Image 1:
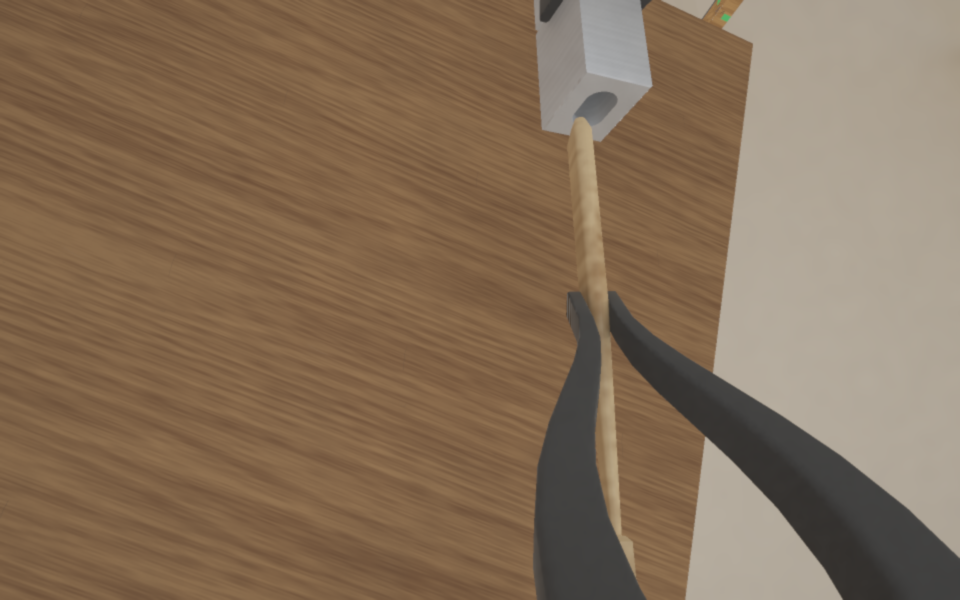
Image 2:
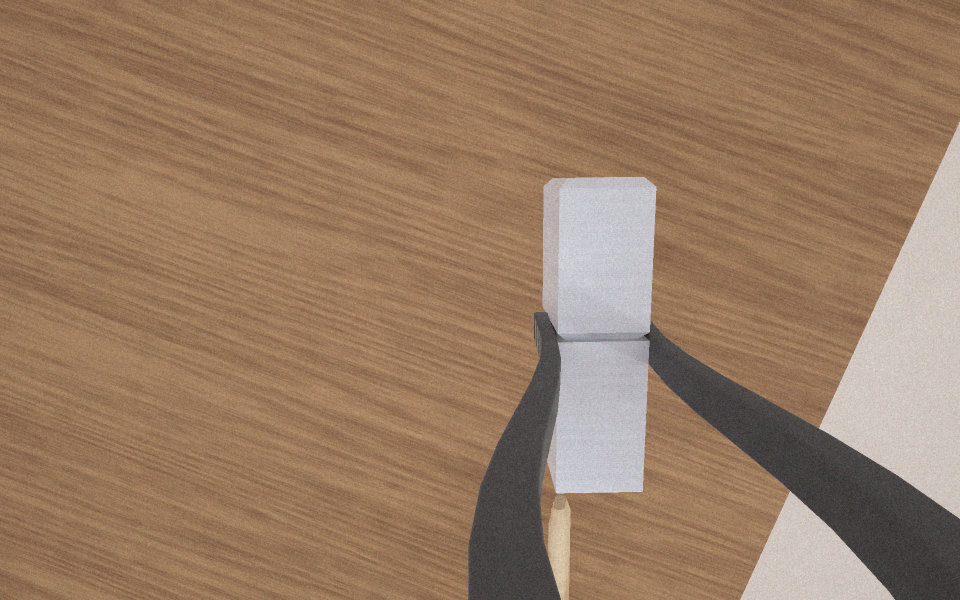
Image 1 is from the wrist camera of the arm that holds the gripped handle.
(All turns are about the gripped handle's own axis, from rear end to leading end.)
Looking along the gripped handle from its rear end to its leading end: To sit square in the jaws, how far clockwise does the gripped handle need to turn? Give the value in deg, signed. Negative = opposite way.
-4

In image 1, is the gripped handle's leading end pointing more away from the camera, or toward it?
away

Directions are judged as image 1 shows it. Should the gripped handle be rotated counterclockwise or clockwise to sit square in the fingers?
counterclockwise
